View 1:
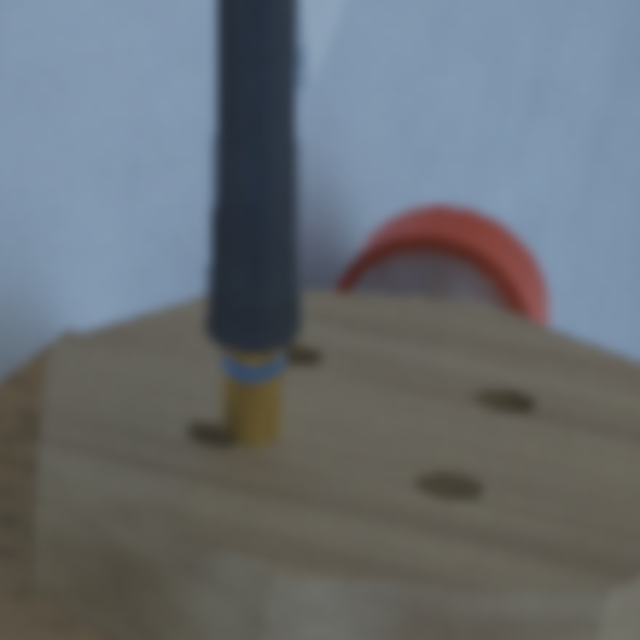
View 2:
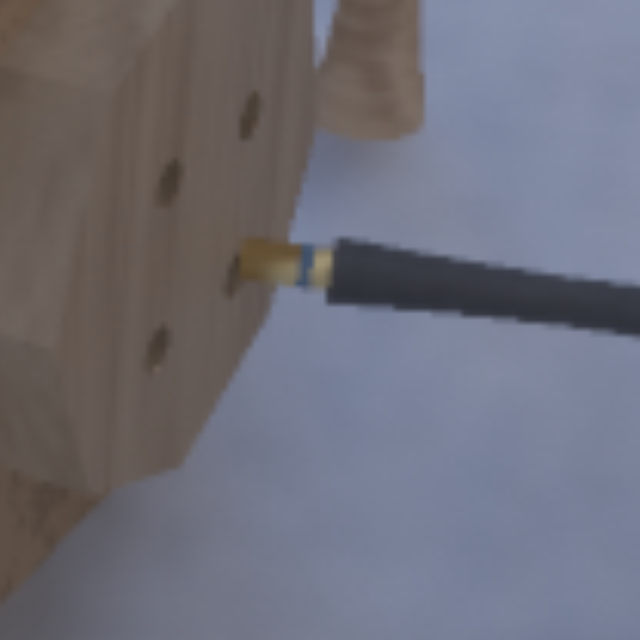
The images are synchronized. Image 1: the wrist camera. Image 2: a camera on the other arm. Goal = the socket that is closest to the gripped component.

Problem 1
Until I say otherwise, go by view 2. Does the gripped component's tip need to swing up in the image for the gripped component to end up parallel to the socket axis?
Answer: yes

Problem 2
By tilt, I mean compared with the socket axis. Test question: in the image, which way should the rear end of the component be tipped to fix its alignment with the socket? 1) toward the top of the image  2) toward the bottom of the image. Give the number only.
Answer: 2

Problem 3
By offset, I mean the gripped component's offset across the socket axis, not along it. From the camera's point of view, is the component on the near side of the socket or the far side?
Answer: The near side.

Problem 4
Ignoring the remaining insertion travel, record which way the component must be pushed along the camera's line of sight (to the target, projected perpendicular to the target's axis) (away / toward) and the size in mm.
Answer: Away, 2 mm

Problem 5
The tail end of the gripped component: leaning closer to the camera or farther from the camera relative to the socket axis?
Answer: farther

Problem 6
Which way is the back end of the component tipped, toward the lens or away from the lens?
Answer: Away from the lens
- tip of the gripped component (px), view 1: [252, 429]
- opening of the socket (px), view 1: [219, 433]
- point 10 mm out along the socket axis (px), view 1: [231, 309]
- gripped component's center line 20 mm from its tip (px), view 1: [255, 200]
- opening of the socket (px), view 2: [235, 274]
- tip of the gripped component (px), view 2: [242, 257]
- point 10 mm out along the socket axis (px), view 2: [321, 299]
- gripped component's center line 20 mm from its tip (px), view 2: [431, 283]
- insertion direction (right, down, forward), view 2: [-0.86, -0.29, 0.42]
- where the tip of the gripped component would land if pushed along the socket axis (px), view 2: [235, 256]
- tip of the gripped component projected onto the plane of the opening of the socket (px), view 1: [251, 437]
